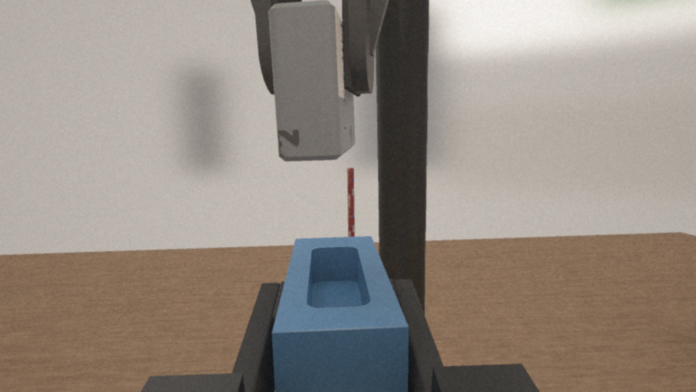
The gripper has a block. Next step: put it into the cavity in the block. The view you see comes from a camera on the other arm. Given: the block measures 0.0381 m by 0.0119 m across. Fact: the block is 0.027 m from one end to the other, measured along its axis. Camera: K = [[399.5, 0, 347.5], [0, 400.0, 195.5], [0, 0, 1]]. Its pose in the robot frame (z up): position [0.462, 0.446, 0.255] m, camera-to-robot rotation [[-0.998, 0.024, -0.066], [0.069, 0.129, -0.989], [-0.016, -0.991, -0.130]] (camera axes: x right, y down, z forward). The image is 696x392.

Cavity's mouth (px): (336, 271)
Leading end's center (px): (324, 152)
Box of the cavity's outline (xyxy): [305, 246, 372, 308]
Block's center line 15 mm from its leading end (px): (320, 84)
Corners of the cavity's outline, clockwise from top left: (311, 247), (356, 246), (372, 305), (305, 308)
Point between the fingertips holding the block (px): (321, 93)
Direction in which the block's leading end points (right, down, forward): [0.04, 0.98, 0.18]
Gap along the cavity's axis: 30 mm
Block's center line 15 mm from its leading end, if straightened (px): (322, 84)
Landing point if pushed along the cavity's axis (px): (327, 278)
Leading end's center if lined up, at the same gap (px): (333, 151)
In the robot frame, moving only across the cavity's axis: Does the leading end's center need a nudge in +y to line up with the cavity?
No
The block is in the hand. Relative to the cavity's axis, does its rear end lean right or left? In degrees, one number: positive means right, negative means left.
-1
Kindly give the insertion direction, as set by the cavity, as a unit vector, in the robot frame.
[0.00, -0.05, -1.00]
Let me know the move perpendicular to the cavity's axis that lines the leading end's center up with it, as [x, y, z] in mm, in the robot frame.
[-2.3, -4.2, 0.2]
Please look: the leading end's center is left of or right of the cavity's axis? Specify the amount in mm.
2 mm left
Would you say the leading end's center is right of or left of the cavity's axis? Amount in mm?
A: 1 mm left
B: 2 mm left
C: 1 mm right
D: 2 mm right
B
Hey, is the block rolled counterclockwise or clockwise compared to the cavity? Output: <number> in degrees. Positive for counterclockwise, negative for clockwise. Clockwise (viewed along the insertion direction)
-9
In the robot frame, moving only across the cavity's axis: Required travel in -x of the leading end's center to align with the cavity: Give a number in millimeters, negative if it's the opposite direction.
2
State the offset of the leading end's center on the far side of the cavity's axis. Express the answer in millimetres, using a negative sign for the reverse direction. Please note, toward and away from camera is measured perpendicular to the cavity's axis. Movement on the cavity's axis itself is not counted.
-4
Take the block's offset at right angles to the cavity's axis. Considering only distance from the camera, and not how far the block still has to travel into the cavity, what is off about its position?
It is too close to the camera
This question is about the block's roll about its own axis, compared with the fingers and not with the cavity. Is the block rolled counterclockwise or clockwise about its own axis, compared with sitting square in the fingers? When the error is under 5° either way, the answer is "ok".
ok
